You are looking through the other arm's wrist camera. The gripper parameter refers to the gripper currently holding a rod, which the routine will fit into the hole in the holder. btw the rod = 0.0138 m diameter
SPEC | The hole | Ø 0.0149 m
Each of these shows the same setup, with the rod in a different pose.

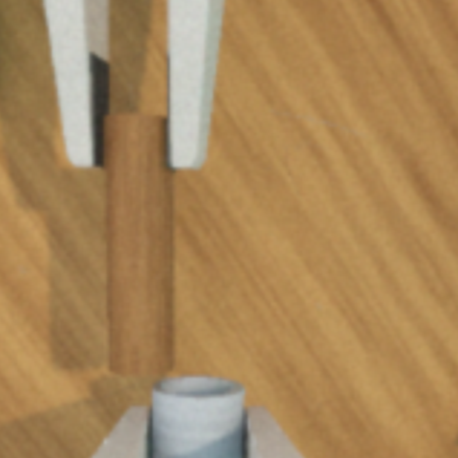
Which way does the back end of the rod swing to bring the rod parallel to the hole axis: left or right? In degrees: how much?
0 deg

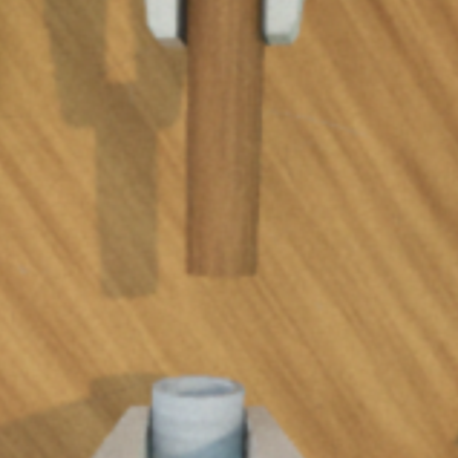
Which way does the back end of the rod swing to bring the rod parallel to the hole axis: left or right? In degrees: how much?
0 deg

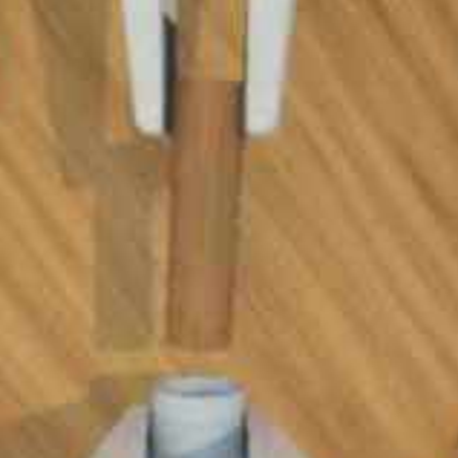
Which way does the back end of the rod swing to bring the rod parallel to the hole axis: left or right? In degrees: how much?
Left, 2 deg

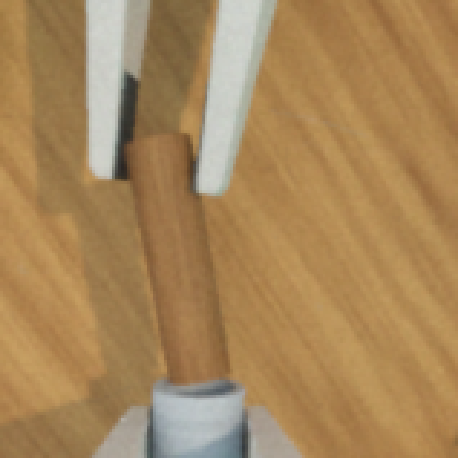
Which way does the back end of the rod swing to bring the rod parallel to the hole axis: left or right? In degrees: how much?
Right, 11 deg
